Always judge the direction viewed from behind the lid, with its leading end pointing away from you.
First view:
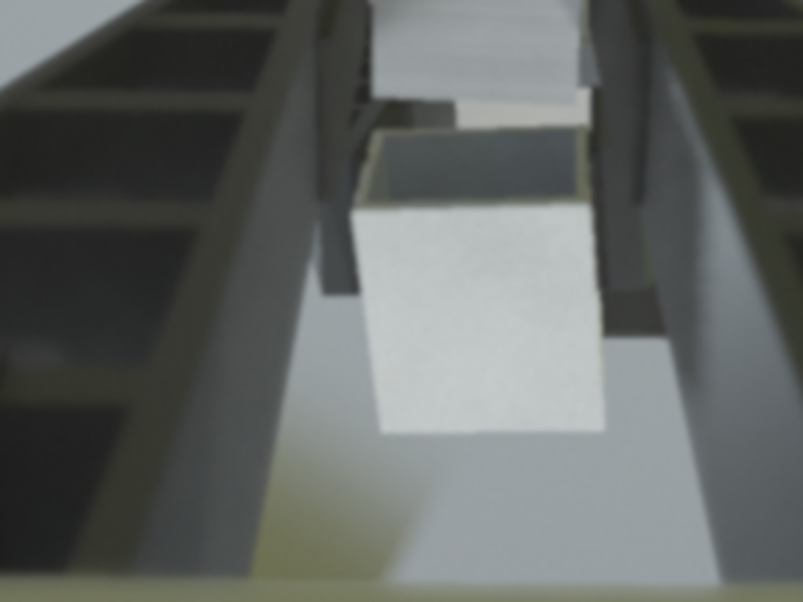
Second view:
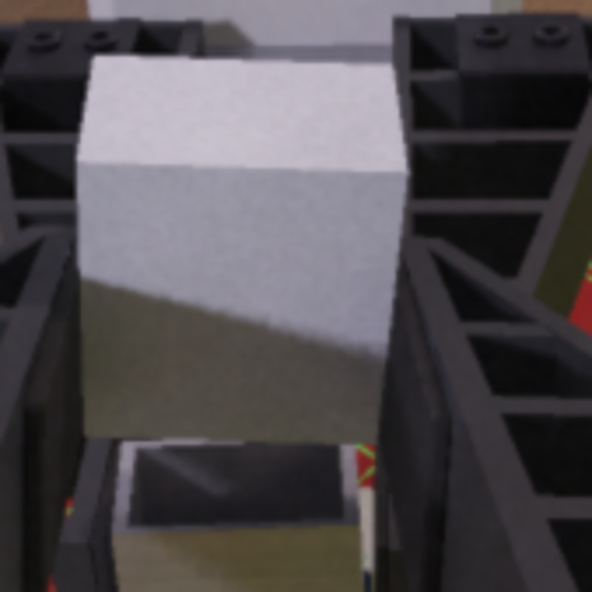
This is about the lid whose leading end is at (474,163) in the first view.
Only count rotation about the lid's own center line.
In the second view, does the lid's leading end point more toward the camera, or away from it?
away
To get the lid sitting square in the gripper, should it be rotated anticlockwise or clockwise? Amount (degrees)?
0.0 deg
